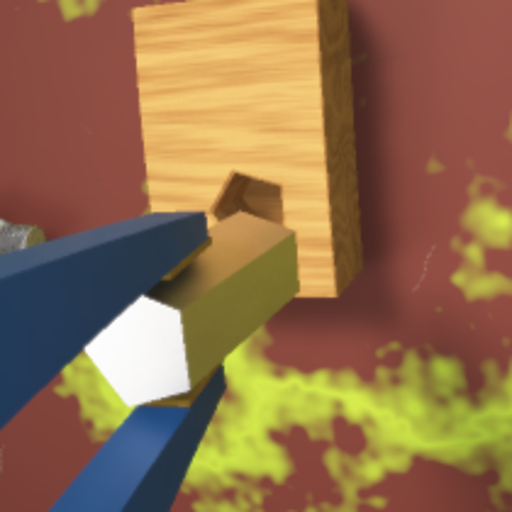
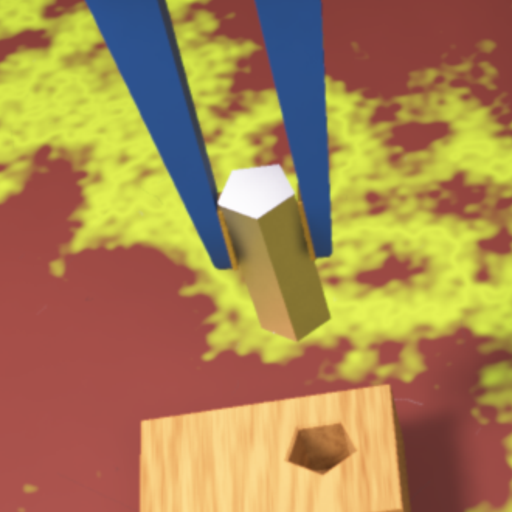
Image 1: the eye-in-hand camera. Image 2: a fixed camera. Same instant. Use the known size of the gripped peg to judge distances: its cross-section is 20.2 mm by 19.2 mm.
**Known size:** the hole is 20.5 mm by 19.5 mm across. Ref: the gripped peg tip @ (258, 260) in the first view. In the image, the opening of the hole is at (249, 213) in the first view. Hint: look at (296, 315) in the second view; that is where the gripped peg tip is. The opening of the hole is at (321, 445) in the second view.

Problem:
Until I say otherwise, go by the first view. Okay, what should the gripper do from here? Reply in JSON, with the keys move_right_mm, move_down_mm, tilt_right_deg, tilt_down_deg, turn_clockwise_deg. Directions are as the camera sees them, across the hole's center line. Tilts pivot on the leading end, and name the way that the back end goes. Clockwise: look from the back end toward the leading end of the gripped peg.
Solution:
{"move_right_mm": -17.1, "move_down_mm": -0.5, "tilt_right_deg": 2, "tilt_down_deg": 1, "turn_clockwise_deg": -1}
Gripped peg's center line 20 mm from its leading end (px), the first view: (216, 289)
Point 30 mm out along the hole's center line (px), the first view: (199, 246)
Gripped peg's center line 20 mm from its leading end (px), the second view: (280, 266)
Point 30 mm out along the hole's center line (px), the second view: (301, 377)
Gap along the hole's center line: 37.9 mm
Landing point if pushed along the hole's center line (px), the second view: (321, 403)
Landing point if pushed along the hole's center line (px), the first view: (314, 215)
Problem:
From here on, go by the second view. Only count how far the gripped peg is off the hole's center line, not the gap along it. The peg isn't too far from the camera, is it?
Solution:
Yes, it is.
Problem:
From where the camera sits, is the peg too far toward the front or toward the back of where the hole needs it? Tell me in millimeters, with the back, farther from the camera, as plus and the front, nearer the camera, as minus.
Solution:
+16.7 mm
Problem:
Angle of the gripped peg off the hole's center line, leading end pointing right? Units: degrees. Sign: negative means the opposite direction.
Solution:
+1.4
